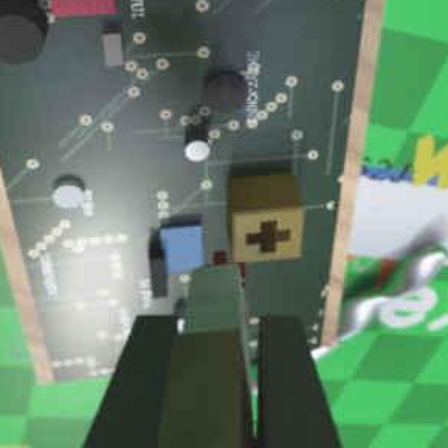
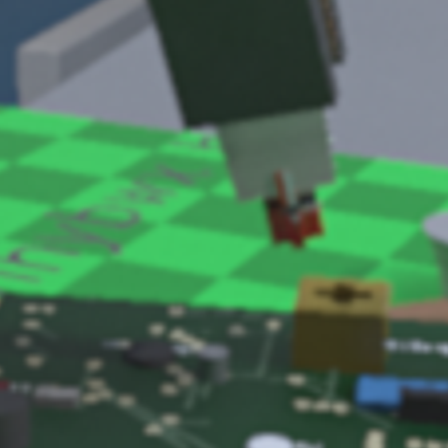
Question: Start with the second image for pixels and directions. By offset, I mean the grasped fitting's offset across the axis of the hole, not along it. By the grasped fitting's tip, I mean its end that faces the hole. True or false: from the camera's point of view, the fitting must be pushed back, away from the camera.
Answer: True
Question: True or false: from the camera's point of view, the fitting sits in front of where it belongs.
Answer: True
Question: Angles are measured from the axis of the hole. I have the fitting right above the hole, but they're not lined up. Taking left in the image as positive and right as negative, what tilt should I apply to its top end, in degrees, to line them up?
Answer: -14°
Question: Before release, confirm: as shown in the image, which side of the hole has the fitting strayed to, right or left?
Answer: Left
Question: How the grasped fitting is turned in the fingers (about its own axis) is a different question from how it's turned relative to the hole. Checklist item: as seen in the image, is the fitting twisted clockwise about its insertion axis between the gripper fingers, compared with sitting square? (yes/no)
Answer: No
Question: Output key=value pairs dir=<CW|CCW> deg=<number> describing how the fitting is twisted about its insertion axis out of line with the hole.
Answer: dir=CCW deg=6
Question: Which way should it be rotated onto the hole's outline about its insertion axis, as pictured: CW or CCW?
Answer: CW
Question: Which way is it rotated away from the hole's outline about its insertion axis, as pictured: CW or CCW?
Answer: CCW
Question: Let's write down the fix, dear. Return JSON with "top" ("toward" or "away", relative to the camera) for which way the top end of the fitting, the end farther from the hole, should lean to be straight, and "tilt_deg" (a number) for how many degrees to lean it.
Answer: {"top": "away", "tilt_deg": 7}
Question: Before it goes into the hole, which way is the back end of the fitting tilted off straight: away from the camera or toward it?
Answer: The back end is tilted 7° toward the camera.
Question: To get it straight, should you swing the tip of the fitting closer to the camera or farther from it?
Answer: closer
